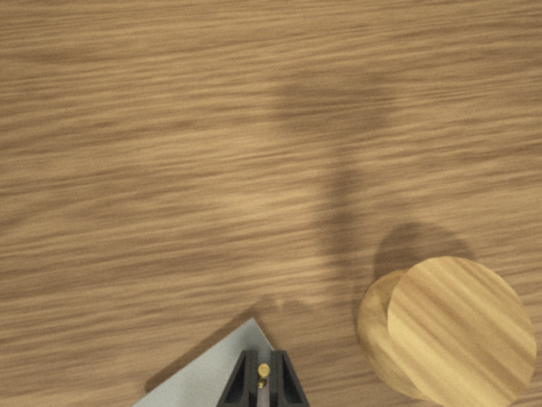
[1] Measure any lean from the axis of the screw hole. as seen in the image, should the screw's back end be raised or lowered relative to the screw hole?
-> it should be lowered.

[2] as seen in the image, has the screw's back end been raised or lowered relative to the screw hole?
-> it's been raised.

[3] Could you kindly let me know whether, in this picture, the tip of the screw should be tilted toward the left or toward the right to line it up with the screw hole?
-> The tip should be tilted toward the right.

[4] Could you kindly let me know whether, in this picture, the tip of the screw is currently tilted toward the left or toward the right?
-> The tip is tilted toward the left.

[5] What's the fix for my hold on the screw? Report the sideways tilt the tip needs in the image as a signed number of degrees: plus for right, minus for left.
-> 4°
